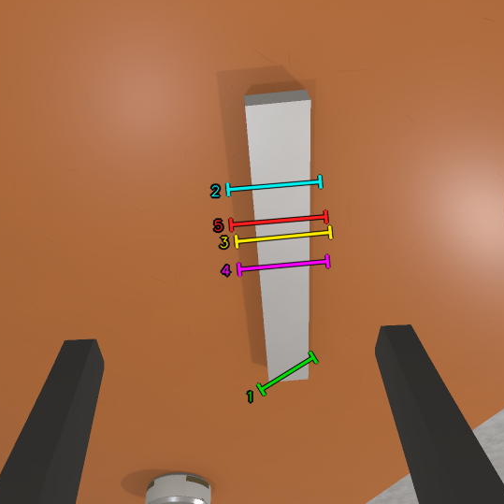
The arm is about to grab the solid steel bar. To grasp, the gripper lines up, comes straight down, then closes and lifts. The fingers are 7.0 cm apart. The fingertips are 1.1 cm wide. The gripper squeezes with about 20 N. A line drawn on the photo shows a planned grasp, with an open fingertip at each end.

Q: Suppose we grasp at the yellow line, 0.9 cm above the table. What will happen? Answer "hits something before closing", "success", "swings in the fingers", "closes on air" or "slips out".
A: swings in the fingers
